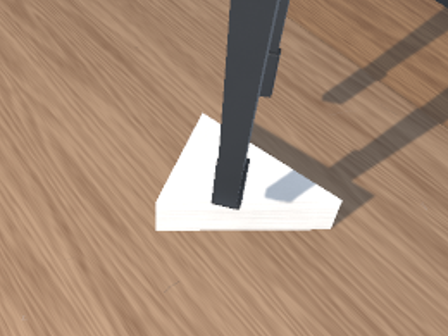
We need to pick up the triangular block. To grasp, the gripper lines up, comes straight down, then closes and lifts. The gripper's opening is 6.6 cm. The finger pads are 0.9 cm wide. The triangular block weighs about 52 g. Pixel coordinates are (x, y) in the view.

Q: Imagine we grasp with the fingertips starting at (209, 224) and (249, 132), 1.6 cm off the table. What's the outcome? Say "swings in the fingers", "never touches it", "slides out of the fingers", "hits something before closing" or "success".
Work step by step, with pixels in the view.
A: Way in: clear.
The fingers overlap it by 0.6 cm from their tips.
Width at the pads: 4.8 cm
Once gripped, the pads press on it about 25° from head-on.
Weight: about 52 g
Center of mass: (229, 184), 0.0 cm horizontally from the middle of where it's gripped
The pads can hold that.
Answer: success
